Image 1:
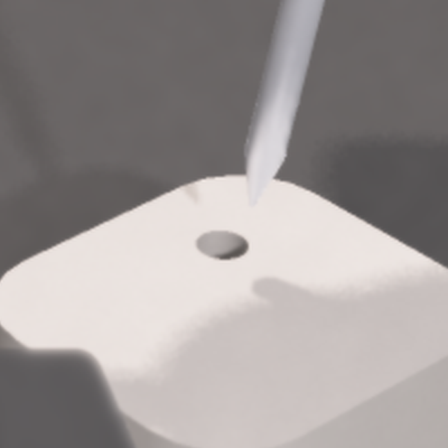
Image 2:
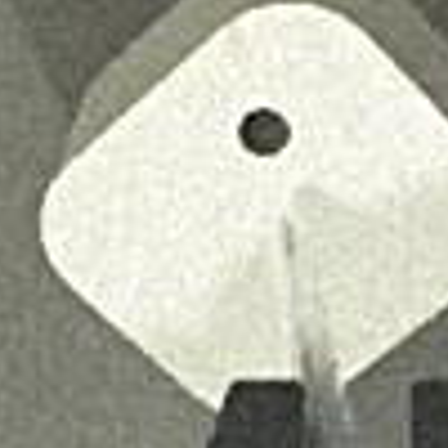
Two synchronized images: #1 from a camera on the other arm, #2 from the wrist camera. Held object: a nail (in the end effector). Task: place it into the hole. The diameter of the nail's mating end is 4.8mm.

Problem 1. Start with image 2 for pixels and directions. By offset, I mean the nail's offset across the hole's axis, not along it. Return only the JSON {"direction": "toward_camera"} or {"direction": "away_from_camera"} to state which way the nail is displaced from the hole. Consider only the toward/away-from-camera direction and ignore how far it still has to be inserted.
{"direction": "away_from_camera"}
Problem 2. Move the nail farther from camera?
No
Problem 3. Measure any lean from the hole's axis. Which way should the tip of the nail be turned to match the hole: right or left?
Right
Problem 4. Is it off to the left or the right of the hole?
right
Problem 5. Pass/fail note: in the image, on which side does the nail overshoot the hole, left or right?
Right
